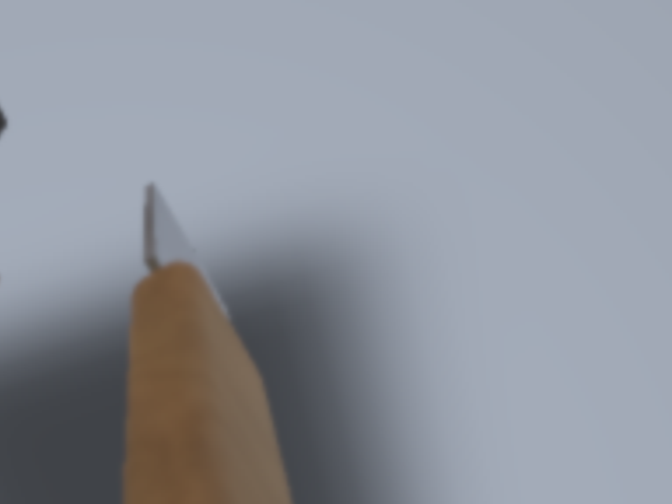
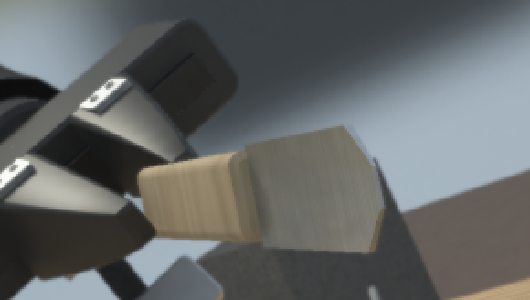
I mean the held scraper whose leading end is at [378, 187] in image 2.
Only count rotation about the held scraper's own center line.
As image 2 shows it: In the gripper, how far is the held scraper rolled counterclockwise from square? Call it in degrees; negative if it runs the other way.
-31
